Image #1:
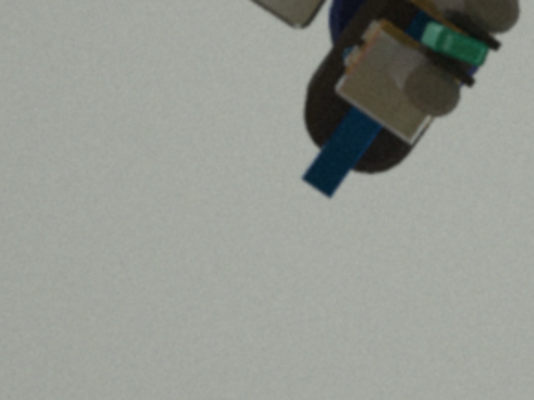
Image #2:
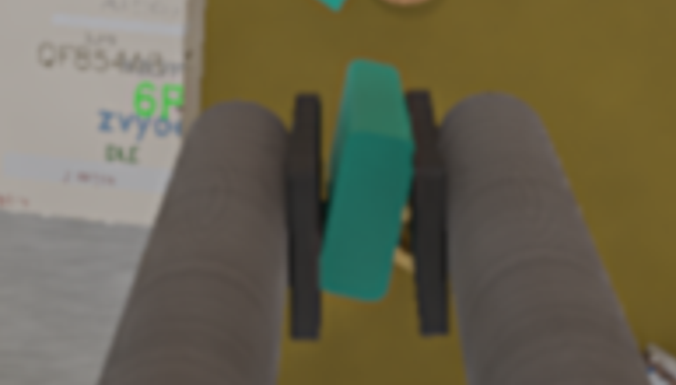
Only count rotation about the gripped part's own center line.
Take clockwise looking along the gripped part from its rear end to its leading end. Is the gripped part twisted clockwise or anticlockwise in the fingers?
clockwise
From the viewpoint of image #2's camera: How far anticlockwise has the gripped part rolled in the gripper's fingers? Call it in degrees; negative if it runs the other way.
-14
